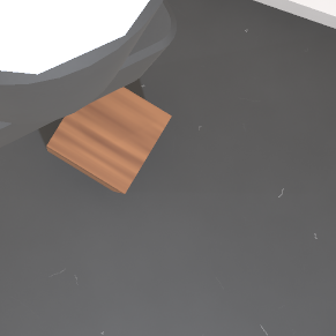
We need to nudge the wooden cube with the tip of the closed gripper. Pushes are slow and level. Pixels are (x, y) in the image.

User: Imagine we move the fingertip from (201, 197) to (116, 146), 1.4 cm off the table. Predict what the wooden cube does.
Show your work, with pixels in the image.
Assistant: In the image, it goes mostly left.
The center of mass is at (104, 134).
The push's line passes through the center of mass.
Pushing left, through the center of mass, slides it with almost no turn.
Answer: It slides along with almost no turn.
